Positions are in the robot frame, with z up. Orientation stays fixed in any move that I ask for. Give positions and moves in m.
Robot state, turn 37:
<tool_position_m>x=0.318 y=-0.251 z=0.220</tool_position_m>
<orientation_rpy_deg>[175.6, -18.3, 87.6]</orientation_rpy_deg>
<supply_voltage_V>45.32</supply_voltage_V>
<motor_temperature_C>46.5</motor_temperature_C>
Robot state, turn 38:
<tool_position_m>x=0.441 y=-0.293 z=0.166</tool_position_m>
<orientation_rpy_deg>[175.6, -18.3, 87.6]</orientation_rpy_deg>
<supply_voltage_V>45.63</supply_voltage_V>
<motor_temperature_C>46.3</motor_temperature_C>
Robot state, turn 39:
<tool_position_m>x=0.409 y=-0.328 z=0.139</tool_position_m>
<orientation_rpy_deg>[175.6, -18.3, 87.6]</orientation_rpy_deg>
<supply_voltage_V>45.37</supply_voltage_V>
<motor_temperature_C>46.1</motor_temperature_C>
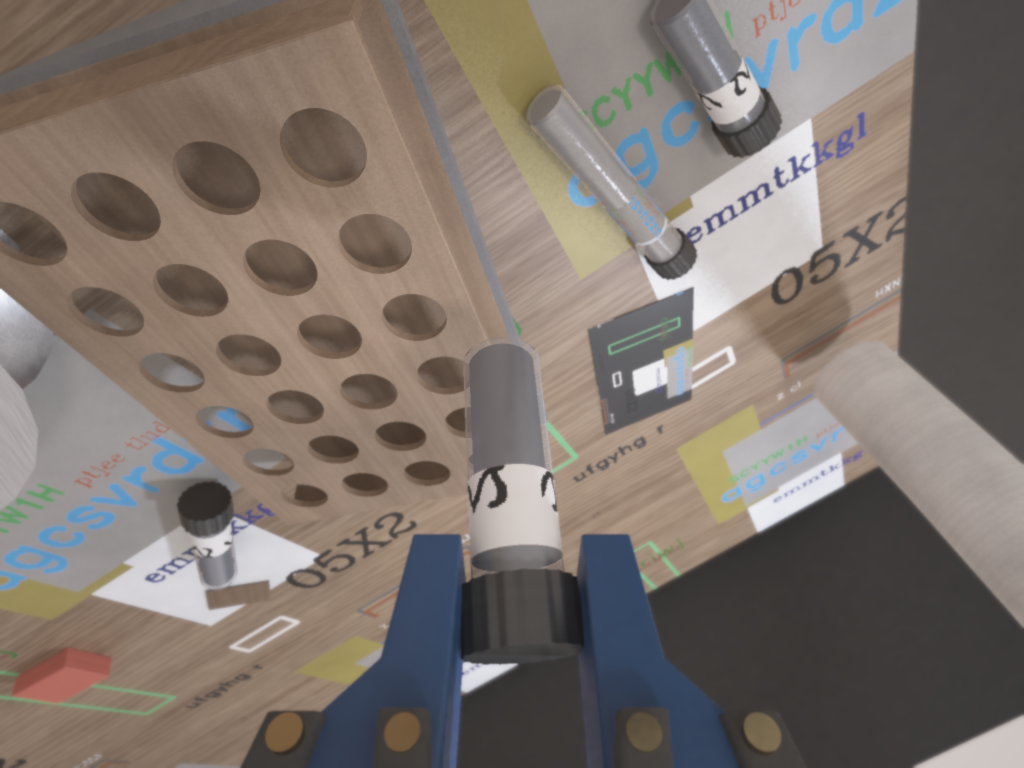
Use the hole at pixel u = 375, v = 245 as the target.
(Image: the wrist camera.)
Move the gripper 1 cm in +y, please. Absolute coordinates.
x=0.409 y=-0.318 z=0.139
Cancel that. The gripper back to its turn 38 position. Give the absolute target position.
x=0.441 y=-0.293 z=0.166
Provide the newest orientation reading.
[175.6, -18.3, 87.6]
